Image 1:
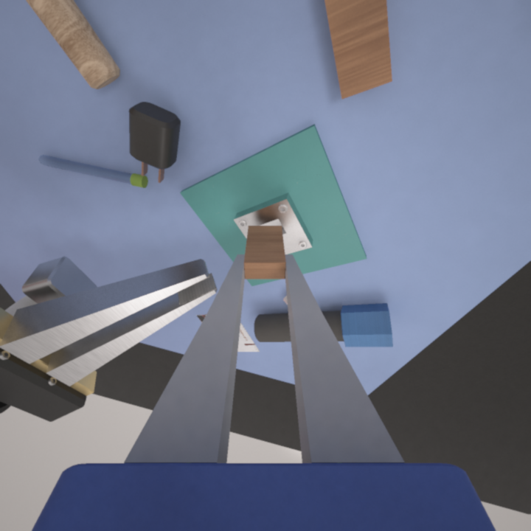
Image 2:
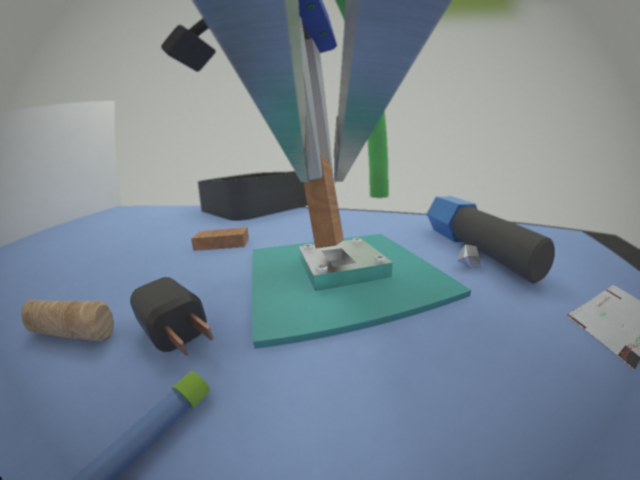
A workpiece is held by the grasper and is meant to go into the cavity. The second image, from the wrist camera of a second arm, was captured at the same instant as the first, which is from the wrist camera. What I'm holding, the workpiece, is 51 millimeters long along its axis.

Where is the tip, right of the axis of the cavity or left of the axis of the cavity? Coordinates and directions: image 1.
Left
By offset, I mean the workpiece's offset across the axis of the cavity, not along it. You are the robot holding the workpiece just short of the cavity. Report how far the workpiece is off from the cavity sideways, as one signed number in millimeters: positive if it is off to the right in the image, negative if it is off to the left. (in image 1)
-1 mm
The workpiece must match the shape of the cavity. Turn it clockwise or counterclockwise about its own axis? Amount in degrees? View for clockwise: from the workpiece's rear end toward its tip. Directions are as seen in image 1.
28° counterclockwise
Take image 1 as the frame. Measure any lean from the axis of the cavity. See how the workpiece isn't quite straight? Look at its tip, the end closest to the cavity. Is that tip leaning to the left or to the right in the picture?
Left
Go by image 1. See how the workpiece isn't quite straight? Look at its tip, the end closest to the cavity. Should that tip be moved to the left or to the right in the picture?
Right
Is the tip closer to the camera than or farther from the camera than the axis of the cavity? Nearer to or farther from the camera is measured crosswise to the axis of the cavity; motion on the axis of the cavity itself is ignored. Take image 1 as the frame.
Closer
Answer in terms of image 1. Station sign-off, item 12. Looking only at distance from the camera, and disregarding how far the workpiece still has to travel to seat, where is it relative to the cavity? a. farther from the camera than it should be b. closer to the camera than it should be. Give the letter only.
b
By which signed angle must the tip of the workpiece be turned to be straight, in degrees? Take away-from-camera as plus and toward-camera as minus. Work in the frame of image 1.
-13°
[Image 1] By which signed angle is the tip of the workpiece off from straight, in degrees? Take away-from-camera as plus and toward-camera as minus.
+13°
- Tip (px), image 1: (265, 232)
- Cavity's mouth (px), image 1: (267, 231)
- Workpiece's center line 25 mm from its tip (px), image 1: (265, 249)
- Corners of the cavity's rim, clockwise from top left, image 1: (248, 229), (278, 218), (286, 233), (257, 242)
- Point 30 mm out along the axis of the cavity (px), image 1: (259, 256)
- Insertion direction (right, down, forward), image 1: [0.19, -0.68, 0.71]
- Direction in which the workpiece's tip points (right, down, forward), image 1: [0.00, -0.55, 0.84]
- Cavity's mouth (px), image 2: (337, 256)
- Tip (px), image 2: (330, 244)
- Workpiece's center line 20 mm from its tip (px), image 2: (325, 211)
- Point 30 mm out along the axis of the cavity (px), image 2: (336, 207)
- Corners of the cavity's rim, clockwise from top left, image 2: (321, 250), (341, 247), (356, 263), (333, 266)
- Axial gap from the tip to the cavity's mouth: 8 mm
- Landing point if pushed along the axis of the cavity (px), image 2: (331, 256)
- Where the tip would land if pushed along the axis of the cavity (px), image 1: (267, 226)
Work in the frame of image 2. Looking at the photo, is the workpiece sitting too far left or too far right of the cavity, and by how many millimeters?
Too far left, 4 mm
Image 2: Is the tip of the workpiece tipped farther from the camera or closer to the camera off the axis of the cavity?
Closer
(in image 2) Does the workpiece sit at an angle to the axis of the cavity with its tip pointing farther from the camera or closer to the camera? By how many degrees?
13° closer
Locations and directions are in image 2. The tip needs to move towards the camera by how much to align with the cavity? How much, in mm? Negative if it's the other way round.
1
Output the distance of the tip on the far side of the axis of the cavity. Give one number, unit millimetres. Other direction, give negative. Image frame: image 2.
1
